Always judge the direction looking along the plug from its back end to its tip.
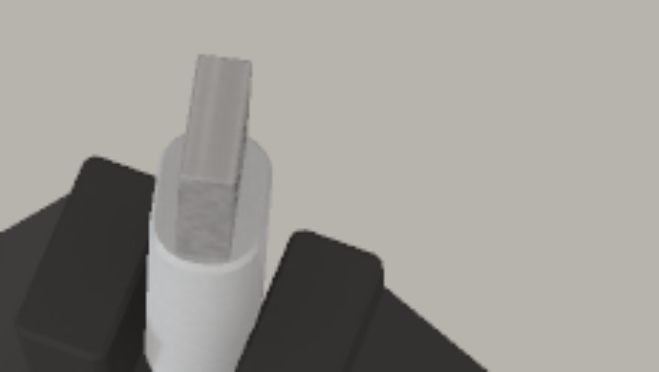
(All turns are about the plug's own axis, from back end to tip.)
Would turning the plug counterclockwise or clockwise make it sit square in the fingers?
counterclockwise
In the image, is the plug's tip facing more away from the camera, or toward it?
toward
